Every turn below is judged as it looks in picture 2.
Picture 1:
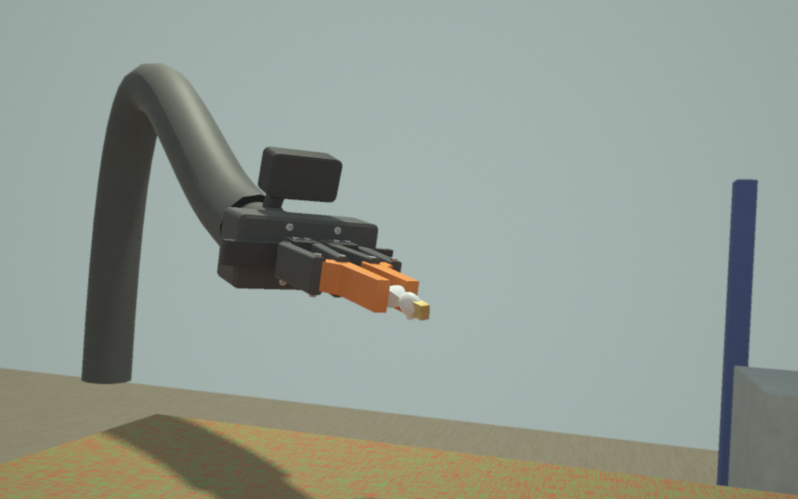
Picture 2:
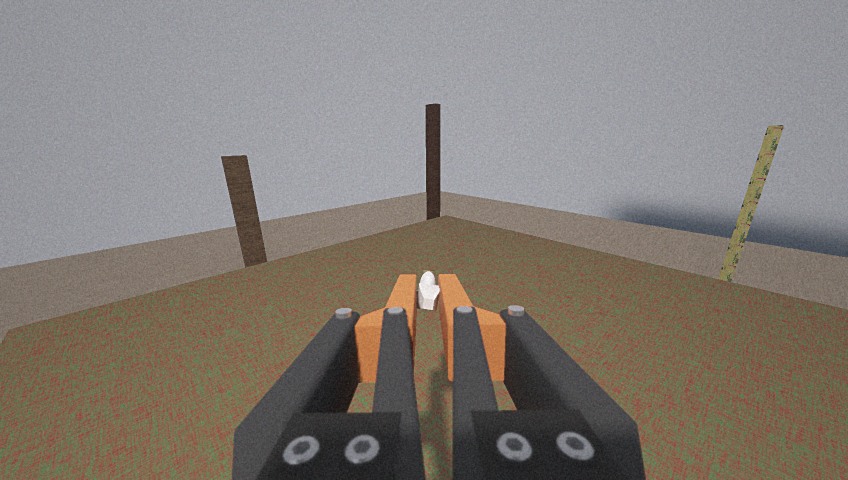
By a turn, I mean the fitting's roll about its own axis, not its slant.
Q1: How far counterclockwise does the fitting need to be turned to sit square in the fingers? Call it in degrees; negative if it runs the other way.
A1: 9.1
